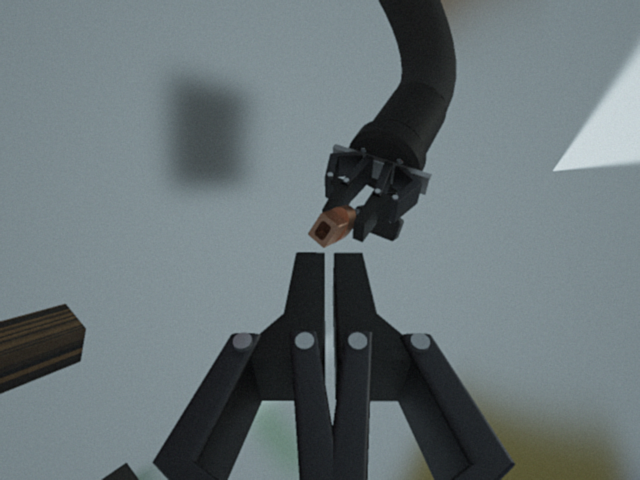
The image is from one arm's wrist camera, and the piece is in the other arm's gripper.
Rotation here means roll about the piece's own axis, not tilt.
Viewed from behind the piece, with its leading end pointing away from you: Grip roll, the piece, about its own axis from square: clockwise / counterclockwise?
Counterclockwise

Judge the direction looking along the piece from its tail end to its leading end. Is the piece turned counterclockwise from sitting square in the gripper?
Yes

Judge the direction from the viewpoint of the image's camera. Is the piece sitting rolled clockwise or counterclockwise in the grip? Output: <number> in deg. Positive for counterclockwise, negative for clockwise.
-18
